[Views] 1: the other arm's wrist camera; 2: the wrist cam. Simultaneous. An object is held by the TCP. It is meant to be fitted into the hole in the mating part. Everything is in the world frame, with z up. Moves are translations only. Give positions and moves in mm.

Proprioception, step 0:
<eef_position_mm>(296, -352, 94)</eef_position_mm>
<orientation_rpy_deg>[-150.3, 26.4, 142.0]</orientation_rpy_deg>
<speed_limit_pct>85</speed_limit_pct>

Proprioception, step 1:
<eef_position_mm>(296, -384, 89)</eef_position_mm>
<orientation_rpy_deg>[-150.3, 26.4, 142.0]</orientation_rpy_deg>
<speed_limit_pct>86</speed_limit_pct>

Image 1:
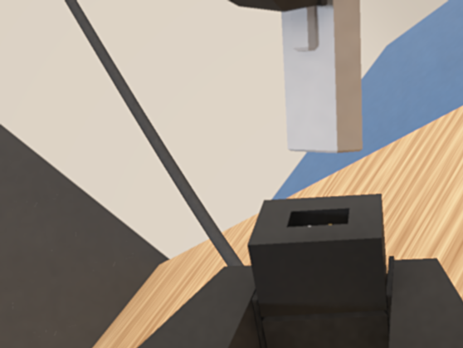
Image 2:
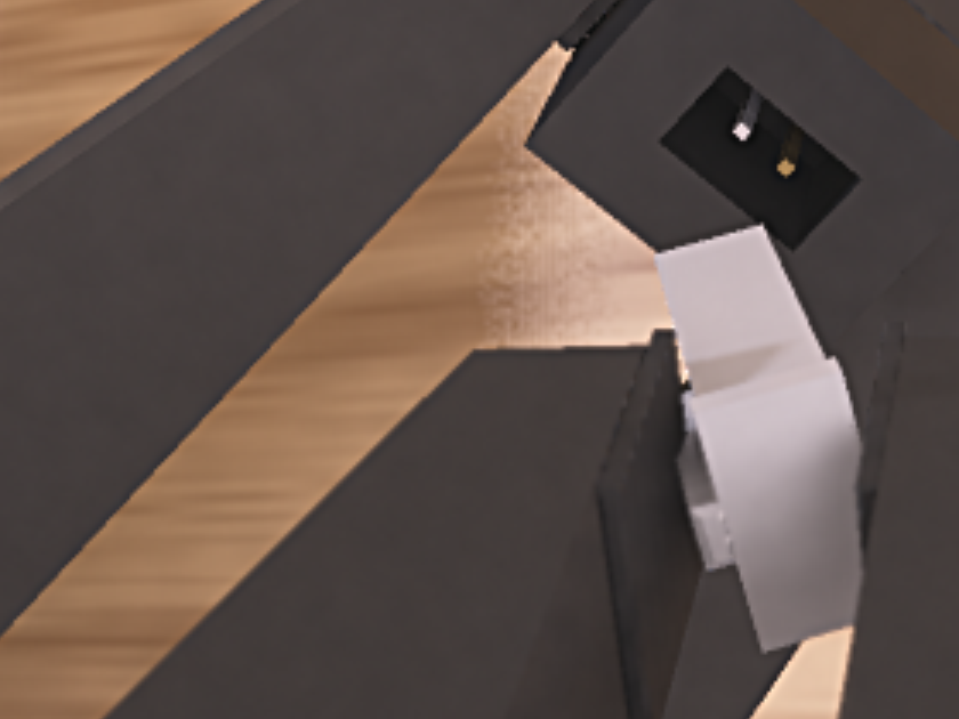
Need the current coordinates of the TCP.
(296, -384, 89)
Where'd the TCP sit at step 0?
(296, -352, 94)
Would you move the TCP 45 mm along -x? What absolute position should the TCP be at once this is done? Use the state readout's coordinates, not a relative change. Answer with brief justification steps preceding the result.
Now at (296, -384, 89)
Move by (-45, 0, 0)
x: 296 - 45 = 251
y: -384 + 0 = -384
z: 89 + 0 = 89
=> (251, -384, 89)
